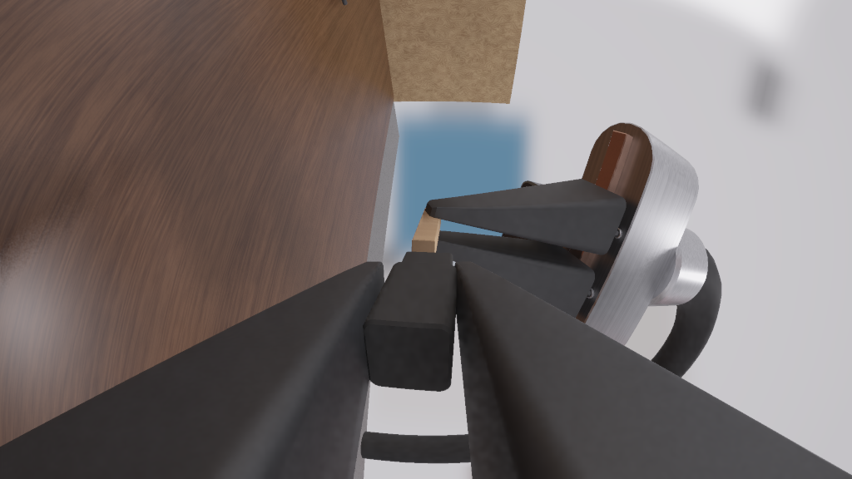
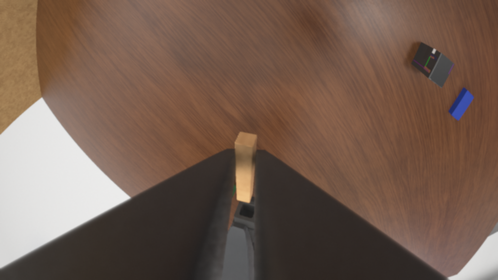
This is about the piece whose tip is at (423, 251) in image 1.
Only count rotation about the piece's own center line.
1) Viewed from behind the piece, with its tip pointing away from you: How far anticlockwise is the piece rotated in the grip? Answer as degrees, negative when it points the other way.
-13.2

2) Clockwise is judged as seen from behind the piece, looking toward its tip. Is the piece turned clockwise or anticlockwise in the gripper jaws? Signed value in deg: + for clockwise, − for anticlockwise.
13.2

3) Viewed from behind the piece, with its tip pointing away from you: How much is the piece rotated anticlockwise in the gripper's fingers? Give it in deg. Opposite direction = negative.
-13.2

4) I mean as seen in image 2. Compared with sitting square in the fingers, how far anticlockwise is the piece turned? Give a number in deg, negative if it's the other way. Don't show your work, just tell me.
-13.2
